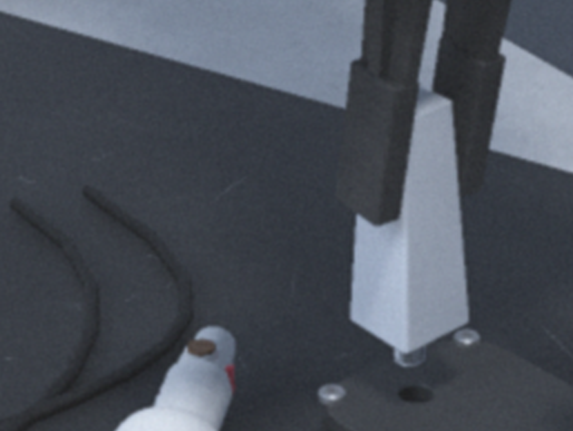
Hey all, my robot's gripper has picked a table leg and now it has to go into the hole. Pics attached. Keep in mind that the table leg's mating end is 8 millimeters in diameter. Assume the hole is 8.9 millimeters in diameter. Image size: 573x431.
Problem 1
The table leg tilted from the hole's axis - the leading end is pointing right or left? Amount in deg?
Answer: 2° right

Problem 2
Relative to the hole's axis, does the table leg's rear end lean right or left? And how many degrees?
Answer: 2° left

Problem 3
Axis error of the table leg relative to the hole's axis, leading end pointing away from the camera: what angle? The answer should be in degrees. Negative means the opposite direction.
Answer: 5

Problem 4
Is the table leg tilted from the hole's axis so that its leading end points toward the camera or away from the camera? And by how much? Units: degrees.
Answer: 5° away
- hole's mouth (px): (416, 393)
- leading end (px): (409, 358)
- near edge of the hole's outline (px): (415, 402)
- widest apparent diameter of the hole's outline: 35 px
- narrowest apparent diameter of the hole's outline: 18 px
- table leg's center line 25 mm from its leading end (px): (409, 269)
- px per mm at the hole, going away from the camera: 2.1
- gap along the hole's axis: 10 mm
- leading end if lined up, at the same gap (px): (417, 358)
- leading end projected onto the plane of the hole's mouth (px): (408, 392)
